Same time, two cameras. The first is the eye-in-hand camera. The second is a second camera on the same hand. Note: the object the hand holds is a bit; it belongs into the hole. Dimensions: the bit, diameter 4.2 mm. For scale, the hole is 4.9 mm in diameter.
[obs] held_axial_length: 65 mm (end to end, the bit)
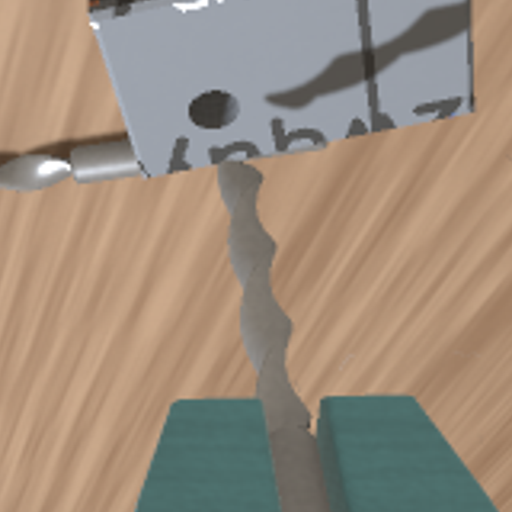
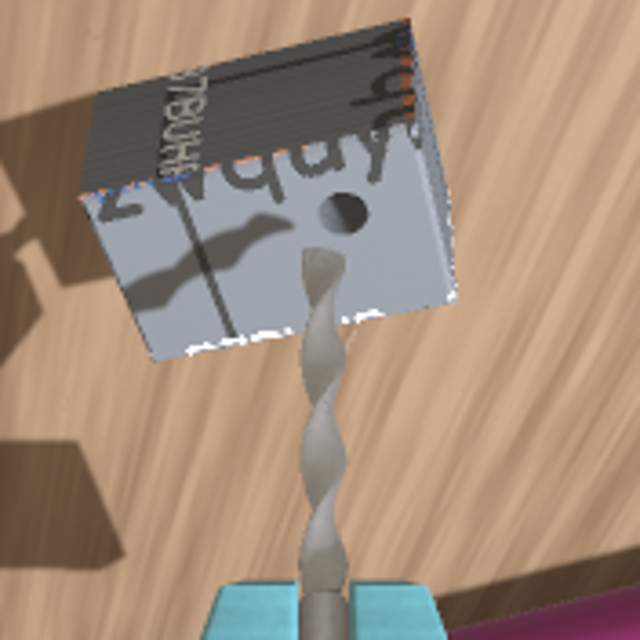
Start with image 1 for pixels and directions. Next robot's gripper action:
Tilt the bit's back end 13 deg farther from the camera, pivoting on its leading end. Move the bit 0.0017 m left and 0.0010 m closer to the camera. Then slide it straight in.
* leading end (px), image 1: (239, 170)
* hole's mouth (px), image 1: (214, 110)
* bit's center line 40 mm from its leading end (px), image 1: (295, 488)
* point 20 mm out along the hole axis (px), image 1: (232, 275)
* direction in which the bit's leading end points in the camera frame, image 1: [-0.04, -0.68, 0.73]
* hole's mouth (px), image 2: (343, 214)
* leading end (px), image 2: (323, 254)
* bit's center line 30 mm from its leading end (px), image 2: (323, 539)
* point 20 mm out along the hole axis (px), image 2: (343, 354)
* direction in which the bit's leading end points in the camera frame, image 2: [0.00, -0.92, 0.40]
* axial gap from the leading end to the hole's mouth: 0.0071 m
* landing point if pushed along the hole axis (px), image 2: (324, 207)
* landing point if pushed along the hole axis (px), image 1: (232, 115)

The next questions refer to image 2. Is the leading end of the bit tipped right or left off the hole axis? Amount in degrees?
0 deg
